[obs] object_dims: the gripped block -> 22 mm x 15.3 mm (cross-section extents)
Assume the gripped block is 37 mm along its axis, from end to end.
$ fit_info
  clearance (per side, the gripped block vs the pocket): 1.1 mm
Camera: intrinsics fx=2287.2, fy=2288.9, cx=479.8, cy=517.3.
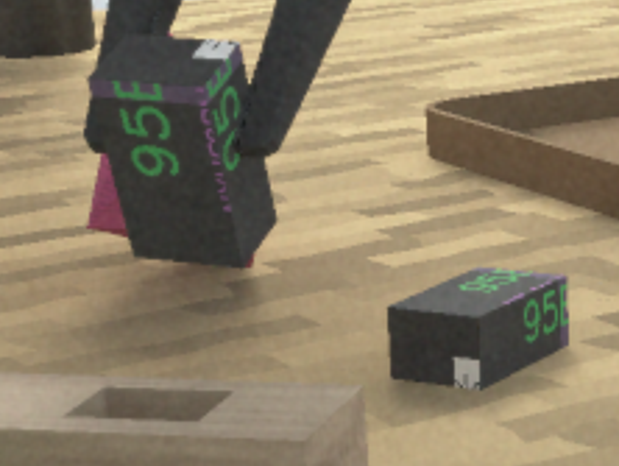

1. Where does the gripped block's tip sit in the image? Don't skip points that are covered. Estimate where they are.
x=206, y=240
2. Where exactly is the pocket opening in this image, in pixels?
x=149, y=403
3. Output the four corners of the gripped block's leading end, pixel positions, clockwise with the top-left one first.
x=169, y=211, x=277, y=222, x=243, y=269, x=133, y=258
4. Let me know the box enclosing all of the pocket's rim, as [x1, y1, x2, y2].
[62, 386, 234, 421]
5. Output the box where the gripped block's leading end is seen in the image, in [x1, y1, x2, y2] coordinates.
[133, 211, 277, 269]
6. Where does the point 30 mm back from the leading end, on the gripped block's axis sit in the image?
x=171, y=94
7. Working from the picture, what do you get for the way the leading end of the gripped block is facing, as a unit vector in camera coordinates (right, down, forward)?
[0.12, 0.76, 0.64]
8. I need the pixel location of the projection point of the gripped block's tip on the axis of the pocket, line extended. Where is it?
x=138, y=290
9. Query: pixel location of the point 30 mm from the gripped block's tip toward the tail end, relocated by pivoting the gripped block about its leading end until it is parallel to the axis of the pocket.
x=192, y=73
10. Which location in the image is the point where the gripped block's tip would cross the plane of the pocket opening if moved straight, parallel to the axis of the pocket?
x=215, y=345
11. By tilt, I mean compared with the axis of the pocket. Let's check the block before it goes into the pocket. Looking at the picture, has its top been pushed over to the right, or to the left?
Left
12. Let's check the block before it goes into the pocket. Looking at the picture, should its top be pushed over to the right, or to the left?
Right
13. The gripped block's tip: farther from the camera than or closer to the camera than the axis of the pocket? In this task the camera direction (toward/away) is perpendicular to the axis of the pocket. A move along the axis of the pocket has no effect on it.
farther
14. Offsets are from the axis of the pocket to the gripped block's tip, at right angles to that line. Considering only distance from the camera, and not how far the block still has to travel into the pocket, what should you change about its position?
Move it closer to the camera
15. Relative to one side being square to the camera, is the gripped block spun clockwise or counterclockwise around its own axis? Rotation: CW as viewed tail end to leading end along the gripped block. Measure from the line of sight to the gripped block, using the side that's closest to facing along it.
clockwise
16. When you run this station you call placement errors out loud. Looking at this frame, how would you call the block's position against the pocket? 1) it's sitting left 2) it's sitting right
2
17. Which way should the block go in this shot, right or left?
It should go left.
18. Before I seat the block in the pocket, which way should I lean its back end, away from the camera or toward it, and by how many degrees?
Away from the camera, by 20 degrees.
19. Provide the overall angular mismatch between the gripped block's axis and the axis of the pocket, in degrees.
21 degrees
